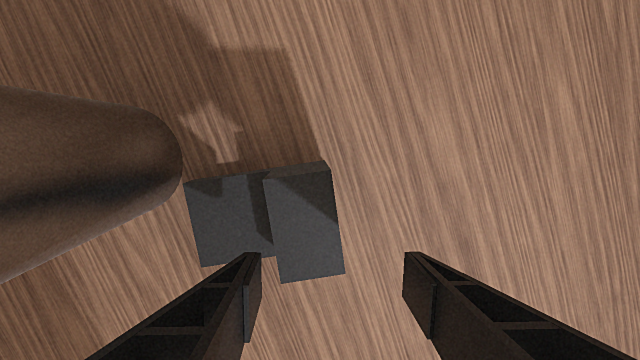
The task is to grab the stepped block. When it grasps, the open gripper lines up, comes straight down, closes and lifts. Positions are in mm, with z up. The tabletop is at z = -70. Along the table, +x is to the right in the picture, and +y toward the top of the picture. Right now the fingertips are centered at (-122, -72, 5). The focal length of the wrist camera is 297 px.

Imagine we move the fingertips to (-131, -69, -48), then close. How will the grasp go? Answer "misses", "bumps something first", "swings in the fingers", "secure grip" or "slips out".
secure grip

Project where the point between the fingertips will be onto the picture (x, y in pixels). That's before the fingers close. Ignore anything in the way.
(306, 223)

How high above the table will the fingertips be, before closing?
22 mm
